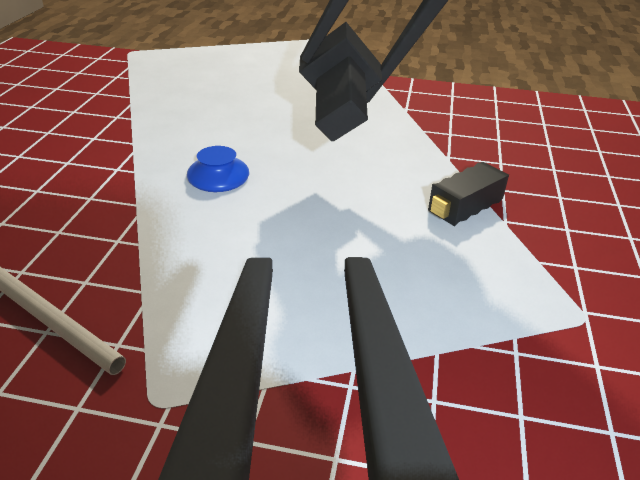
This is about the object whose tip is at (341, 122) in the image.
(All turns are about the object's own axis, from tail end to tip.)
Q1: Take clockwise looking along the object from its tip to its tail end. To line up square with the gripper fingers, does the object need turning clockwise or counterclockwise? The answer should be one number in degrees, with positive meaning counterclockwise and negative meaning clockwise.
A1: +14
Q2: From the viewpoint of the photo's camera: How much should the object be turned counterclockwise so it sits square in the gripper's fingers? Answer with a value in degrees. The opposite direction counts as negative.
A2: +14
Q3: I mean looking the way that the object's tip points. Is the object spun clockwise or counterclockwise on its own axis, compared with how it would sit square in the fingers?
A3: counterclockwise
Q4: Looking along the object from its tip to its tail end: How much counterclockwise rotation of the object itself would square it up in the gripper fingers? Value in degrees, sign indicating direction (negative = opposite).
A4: +14
